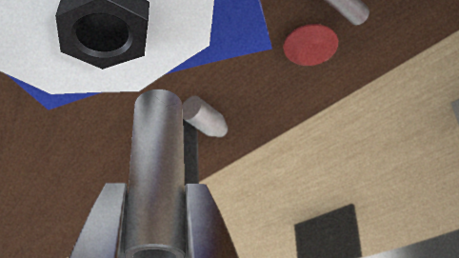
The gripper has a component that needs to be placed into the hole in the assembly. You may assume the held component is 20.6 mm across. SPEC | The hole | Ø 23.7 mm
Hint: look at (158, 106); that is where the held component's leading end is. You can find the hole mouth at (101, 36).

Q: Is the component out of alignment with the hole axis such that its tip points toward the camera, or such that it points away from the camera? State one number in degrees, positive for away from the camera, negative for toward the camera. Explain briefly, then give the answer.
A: If it were straight, the component would be seen about 54° from end-on
It's seen about 46° from end-on
Its tail end leans 54 - 46 = 8° toward the camera, so its tip points away from the camera
Answer: 8
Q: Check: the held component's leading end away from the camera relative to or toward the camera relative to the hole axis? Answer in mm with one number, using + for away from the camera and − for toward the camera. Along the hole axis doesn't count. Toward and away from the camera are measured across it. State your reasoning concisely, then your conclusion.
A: Tip at (158, 106), hole at (101, 36)
Gap along the axis ≈ 26.2 mm
Pushed straight in, it lands at (159, 62)
Its miss has a component of 21.2 px away from the camera
Scale that way ≈ 1.52 px/mm
Offset = 21.2 / 1.52 = 13.9 mm
Answer: 13.9
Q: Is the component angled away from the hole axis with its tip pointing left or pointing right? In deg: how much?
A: right, 1 degree
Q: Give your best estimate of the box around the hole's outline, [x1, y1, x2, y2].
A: [75, 16, 128, 54]
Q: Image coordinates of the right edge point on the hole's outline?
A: (128, 38)
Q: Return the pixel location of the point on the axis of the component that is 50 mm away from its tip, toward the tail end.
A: (155, 208)
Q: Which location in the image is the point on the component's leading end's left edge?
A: (134, 104)
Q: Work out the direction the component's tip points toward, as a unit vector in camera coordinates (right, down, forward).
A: [0.02, -0.86, 0.51]
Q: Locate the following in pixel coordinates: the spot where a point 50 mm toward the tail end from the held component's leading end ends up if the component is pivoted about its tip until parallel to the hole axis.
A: (155, 216)
